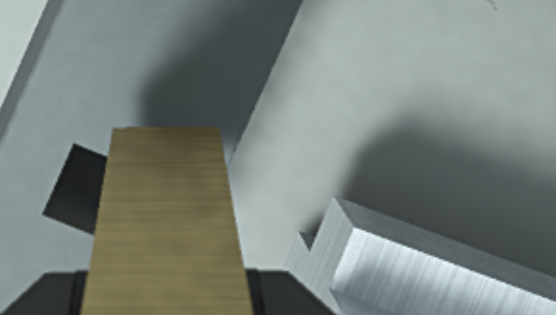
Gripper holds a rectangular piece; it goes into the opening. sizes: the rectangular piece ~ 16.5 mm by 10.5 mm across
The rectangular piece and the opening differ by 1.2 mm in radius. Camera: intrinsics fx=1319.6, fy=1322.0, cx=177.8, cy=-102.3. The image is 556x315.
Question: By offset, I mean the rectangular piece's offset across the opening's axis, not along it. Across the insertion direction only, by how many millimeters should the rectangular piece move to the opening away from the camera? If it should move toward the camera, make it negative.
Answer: +7 mm
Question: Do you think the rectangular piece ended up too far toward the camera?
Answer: Yes
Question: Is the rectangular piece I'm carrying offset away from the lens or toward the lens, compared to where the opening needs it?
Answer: It's offset toward the lens.
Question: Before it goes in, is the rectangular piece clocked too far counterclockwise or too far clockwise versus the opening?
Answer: counterclockwise
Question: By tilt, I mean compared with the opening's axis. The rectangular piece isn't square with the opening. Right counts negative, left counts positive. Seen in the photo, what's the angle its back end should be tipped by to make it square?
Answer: -4.2°
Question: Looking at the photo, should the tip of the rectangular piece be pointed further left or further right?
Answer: It should be pointed further left.
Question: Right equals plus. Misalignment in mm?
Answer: 10 mm
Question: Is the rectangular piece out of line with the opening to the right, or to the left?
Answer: right
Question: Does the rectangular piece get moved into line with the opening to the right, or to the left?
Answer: left
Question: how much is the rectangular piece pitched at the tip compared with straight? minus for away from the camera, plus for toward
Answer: -2.9°
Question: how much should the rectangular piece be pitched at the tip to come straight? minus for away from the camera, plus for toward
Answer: +2.9°
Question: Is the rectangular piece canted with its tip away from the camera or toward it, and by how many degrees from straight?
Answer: Tip away from the camera, 2.9°
